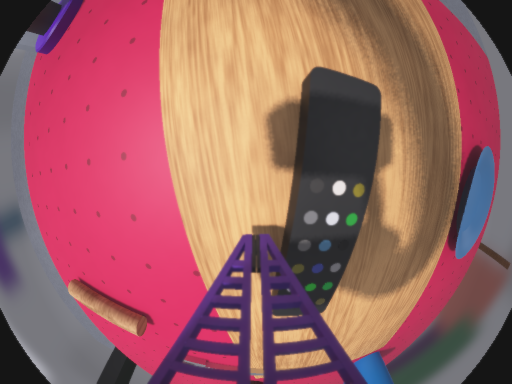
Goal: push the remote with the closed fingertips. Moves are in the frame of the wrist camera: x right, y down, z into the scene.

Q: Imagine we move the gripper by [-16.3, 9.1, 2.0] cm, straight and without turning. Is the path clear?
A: Yes.

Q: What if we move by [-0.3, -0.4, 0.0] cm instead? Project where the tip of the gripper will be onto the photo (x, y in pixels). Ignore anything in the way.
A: [249, 229]

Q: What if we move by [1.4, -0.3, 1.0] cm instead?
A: [279, 226]
